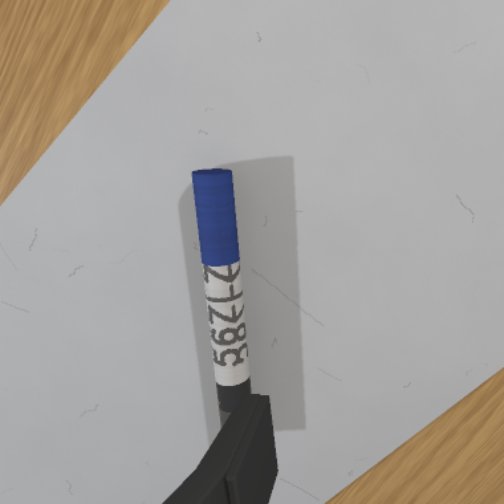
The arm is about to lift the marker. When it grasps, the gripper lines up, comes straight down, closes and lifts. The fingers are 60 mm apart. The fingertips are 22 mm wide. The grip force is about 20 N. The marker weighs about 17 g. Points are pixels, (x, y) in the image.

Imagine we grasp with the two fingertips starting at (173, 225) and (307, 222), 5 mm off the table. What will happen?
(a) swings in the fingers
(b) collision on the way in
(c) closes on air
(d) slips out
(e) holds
e
